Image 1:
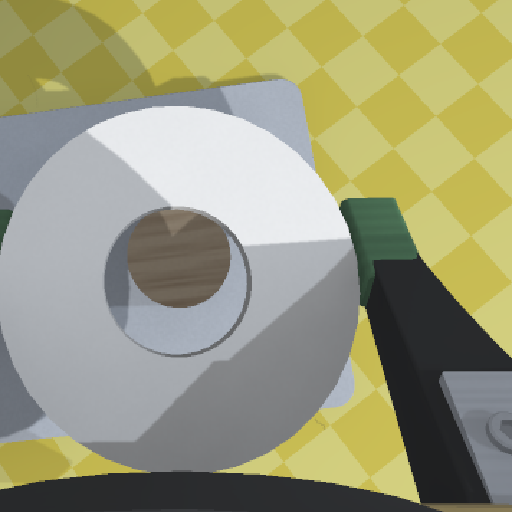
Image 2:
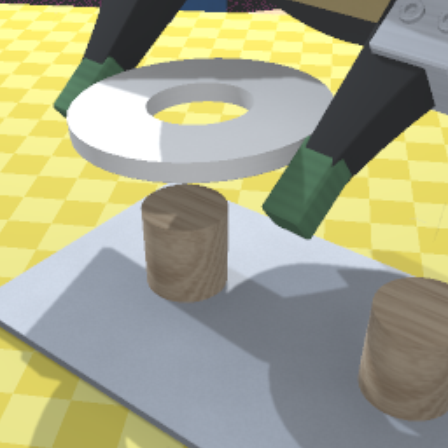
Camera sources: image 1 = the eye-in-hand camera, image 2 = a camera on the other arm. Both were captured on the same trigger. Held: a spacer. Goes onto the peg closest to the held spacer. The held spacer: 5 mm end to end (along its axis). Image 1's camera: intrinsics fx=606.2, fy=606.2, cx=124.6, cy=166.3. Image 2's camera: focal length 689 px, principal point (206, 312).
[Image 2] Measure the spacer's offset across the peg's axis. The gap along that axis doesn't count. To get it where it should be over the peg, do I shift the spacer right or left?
left

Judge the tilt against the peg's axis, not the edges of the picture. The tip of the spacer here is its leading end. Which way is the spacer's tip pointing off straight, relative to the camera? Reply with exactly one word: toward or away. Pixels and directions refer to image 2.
toward

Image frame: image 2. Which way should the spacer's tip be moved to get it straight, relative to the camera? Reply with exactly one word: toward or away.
away

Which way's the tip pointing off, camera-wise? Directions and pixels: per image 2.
Toward the camera.

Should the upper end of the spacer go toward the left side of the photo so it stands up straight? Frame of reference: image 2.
No

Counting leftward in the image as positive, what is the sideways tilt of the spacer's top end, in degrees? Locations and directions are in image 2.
2.3°

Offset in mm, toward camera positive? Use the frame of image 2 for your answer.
-3.1 mm

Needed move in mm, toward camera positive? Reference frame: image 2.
3.1 mm
